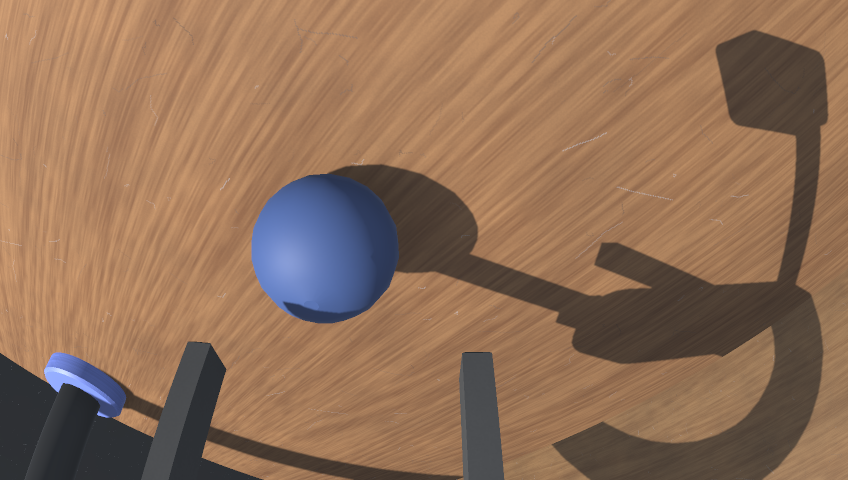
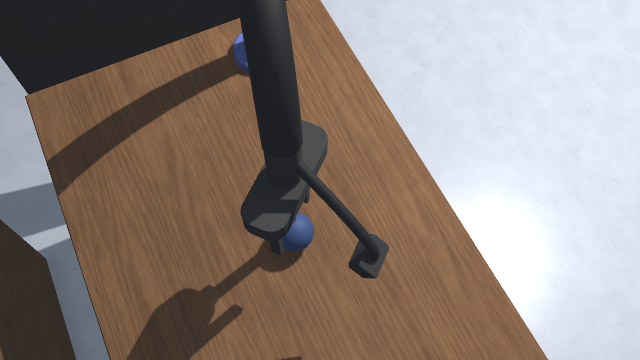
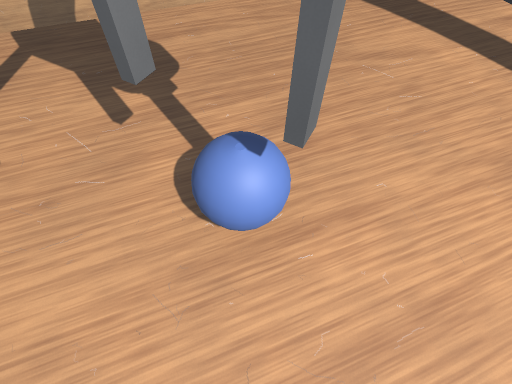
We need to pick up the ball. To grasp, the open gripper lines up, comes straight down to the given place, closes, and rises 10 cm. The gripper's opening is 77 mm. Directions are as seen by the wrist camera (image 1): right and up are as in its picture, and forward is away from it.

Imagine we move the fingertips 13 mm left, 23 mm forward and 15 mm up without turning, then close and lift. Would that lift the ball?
No
